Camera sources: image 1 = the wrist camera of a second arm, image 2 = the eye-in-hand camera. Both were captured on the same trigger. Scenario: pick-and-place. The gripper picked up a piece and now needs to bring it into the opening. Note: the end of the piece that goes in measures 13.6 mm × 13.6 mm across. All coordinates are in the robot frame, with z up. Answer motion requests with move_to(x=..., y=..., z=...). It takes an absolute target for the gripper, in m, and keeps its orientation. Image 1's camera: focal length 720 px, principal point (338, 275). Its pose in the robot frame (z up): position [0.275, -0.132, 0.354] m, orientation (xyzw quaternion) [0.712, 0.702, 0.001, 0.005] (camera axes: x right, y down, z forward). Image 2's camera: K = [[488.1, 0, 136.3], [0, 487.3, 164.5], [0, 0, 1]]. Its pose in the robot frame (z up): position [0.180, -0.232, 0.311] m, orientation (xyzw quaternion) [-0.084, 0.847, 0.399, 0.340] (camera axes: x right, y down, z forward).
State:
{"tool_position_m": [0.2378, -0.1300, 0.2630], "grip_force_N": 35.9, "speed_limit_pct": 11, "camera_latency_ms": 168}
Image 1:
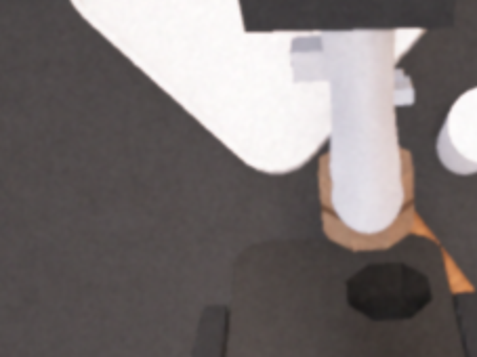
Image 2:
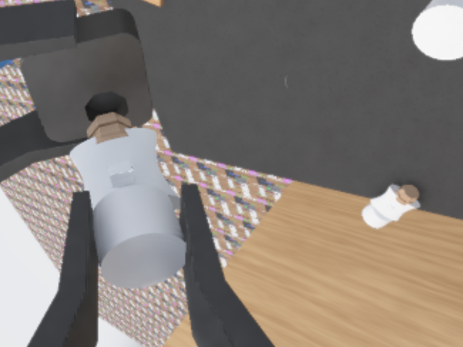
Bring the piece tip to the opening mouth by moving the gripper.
move_to(x=0.2480, y=-0.1264, z=0.2539)
